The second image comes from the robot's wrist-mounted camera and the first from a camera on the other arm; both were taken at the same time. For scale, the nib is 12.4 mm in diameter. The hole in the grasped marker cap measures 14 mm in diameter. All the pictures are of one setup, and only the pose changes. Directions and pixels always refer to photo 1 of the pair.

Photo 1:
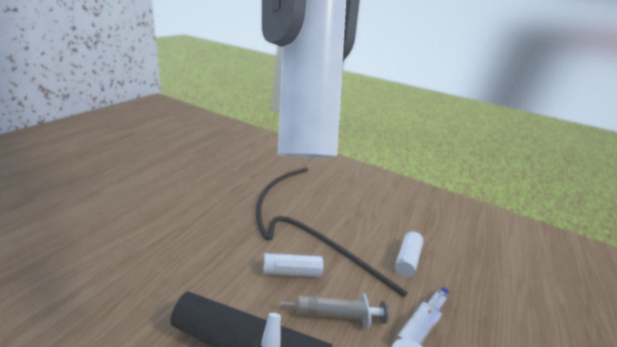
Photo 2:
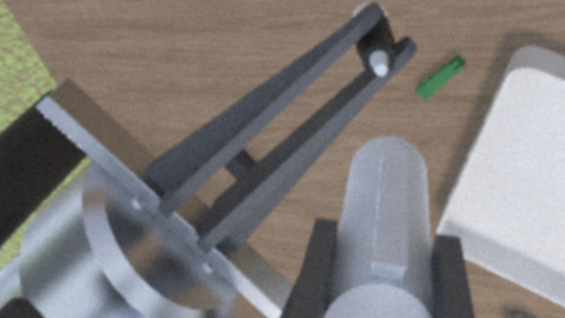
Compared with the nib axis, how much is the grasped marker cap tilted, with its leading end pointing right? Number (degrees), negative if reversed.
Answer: 5
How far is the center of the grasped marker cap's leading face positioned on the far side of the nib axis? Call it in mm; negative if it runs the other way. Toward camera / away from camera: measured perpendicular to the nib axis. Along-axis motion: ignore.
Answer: -6
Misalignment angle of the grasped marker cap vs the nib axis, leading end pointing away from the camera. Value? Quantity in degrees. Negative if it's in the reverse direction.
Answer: 5

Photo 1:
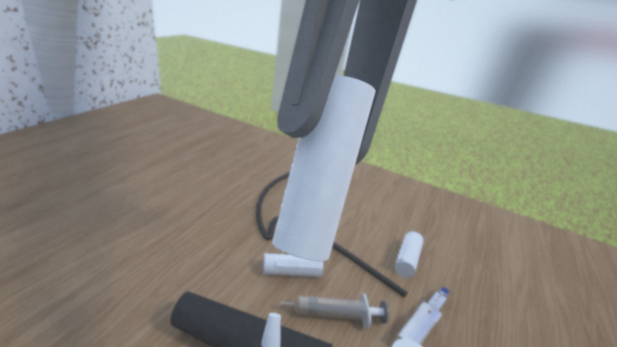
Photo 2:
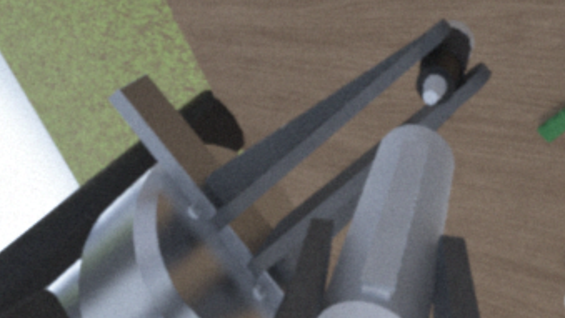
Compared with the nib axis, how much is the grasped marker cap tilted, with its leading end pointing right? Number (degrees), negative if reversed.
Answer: -7
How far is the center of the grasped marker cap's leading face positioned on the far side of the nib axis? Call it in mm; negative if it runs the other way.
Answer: -4
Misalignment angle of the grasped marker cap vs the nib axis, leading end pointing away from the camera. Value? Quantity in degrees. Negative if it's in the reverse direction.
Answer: 5

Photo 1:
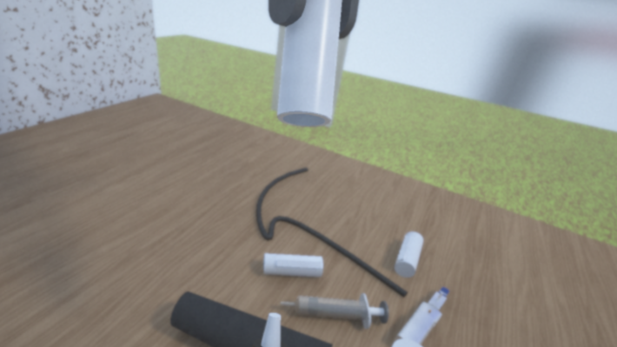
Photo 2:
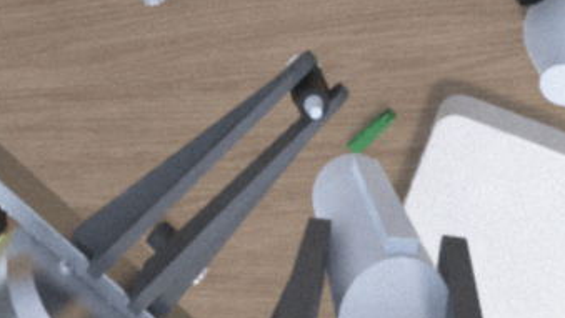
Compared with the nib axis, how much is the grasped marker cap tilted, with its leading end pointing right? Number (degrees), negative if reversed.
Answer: 2
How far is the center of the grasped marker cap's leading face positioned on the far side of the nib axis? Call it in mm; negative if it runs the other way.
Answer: 2
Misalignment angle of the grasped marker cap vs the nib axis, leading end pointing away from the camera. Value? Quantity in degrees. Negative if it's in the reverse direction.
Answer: -1

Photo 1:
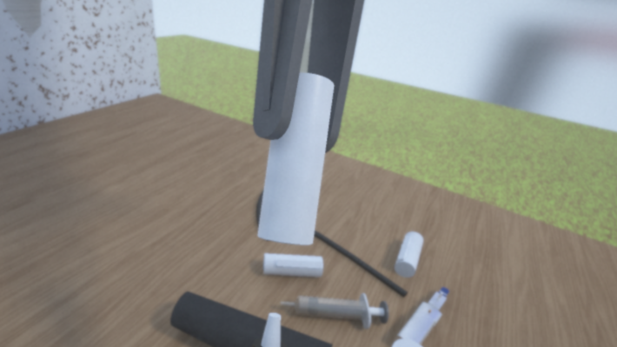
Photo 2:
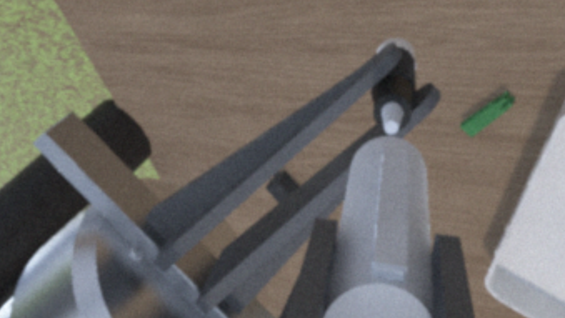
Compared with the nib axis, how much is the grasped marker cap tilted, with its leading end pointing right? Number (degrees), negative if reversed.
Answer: 0
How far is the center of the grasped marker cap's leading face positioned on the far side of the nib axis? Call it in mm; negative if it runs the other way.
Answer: 0
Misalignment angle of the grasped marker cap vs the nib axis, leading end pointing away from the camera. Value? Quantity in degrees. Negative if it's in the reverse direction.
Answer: 0
